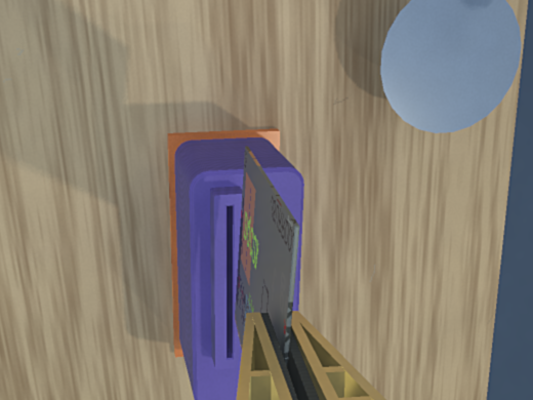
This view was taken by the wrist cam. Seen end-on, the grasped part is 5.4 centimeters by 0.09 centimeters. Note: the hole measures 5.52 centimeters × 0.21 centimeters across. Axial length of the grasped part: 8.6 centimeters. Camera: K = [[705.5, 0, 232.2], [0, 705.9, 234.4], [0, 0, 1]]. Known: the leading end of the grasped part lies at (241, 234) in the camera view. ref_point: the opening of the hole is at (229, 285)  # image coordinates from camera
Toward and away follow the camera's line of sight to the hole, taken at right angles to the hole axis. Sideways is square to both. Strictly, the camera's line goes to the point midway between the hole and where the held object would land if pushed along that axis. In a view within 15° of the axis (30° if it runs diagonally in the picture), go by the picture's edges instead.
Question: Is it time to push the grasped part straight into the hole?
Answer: No. Tilt the grasped part's rear end 3 deg right and 7 deg away from the camera, pivoting on its leading end. Roll it 4 deg counterclockwise, as seen from its rear end. Shift the grasped part 10.2 mm left and 19.8 mm away from the camera. Then push it straight in.
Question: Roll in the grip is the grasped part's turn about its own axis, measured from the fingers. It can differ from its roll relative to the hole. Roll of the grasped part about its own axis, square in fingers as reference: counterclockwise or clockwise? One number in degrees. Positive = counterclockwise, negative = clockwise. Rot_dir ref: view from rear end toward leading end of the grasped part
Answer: -4
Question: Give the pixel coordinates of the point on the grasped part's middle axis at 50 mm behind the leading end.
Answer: (261, 295)
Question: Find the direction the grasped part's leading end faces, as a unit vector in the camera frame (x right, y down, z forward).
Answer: [-0.08, -0.28, 0.96]
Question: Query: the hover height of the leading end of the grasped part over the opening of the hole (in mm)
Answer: 11.1 mm
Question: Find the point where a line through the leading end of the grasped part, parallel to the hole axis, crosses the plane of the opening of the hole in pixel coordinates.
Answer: (233, 222)
